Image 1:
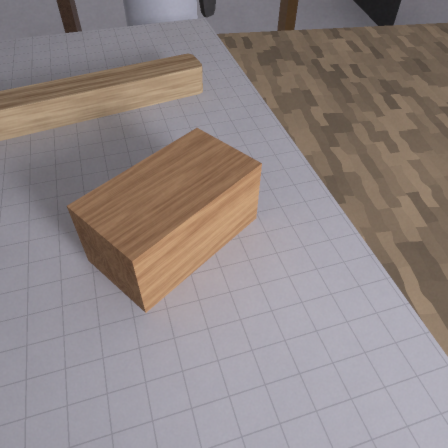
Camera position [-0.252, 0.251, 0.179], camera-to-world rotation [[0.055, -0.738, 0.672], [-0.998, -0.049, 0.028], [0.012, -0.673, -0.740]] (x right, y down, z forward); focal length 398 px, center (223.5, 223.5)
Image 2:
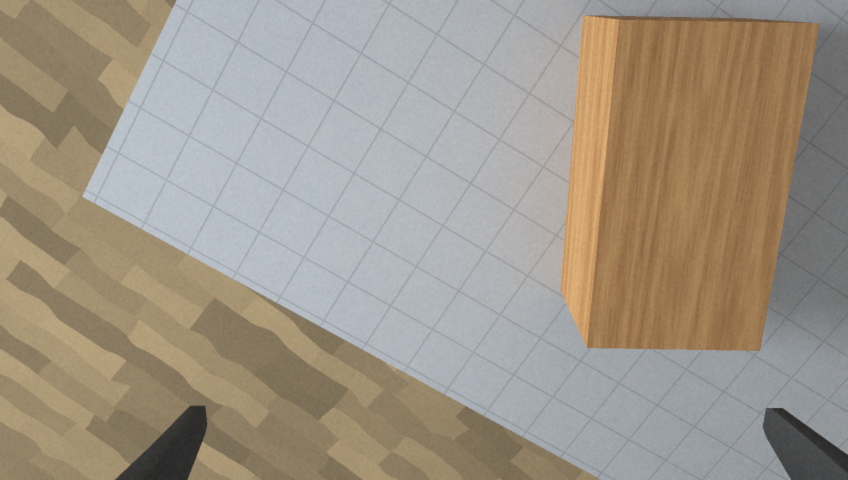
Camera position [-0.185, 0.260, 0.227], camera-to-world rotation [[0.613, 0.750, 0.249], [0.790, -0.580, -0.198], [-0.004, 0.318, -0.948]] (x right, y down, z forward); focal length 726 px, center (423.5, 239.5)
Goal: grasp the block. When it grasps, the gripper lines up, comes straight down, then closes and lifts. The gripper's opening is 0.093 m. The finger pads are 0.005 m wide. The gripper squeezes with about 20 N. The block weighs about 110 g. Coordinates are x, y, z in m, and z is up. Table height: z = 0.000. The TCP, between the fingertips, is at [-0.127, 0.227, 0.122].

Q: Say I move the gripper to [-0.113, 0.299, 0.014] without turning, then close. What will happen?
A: It's held firmly, and lifts cleanly.

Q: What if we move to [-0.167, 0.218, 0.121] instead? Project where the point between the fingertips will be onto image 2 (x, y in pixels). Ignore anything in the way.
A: [289, 268]

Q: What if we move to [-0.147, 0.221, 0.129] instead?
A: [381, 371]

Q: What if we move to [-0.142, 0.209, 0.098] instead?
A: [356, 346]

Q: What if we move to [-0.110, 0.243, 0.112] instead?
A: [608, 404]

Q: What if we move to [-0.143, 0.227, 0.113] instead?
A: [427, 326]

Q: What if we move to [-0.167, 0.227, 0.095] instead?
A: [346, 189]

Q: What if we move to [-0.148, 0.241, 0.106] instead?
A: [470, 240]
